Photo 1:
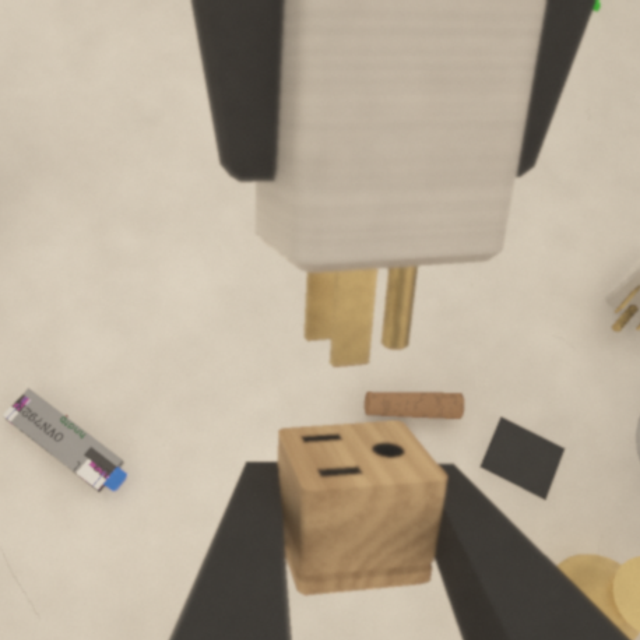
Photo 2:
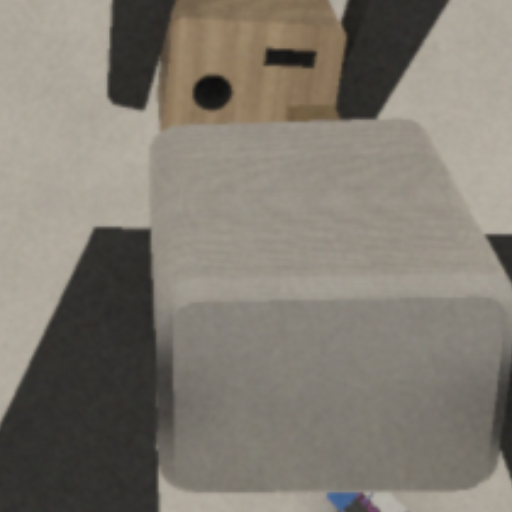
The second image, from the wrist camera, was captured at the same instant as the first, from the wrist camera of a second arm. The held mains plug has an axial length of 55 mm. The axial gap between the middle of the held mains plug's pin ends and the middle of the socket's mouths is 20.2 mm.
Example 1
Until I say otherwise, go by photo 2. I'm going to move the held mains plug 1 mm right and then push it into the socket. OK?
Not yet. That move goes the wrong way. Turn the held mains plug 6° clockwise, as seen from its tail end. Move the held mains plug 1 mm left. Then push it straight in.
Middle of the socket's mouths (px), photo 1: (357, 452)
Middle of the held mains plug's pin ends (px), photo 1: (362, 349)
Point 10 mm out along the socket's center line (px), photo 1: (361, 403)
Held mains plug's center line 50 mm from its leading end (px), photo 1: (392, 10)
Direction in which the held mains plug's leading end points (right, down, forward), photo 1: [0.00, 0.90, 0.44]
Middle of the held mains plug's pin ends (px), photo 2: (269, 152)
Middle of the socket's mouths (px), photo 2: (250, 94)
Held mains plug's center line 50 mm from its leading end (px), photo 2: (325, 370)
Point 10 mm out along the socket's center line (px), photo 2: (257, 121)
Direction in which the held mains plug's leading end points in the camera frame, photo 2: [0.06, -0.43, 0.90]
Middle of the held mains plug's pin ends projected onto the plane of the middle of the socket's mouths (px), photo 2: (255, 95)
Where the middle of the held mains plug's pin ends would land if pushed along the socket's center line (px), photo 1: (354, 452)
